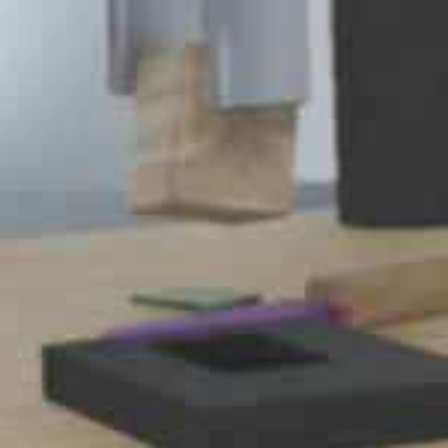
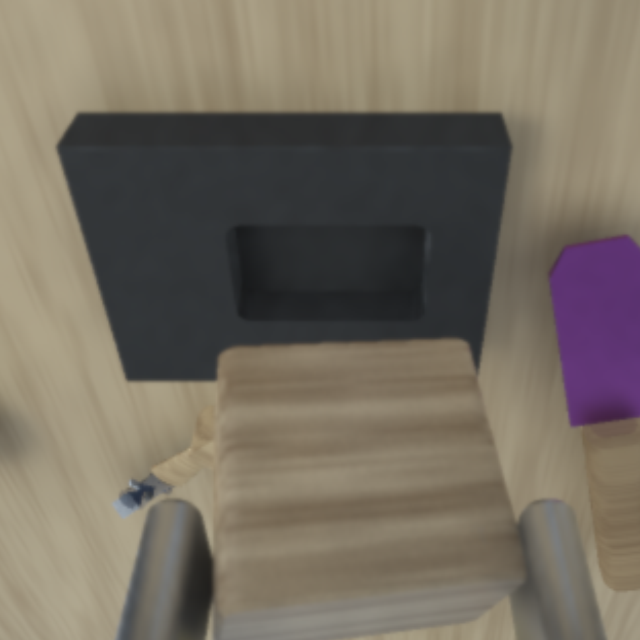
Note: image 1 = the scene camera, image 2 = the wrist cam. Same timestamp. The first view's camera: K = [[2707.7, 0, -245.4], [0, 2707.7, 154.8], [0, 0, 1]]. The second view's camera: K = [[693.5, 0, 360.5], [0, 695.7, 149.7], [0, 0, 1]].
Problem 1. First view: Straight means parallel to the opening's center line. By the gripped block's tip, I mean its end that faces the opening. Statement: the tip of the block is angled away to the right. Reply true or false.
false
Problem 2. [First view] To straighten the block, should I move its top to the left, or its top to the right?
Top to the left
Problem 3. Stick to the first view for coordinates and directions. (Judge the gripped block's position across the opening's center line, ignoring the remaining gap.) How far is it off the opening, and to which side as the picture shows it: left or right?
6 mm to the left
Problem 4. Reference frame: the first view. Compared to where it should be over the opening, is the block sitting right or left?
left
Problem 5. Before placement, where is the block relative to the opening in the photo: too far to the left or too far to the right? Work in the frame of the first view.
It's too far to the left.
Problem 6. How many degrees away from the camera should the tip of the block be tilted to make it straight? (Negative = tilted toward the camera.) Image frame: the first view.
12°
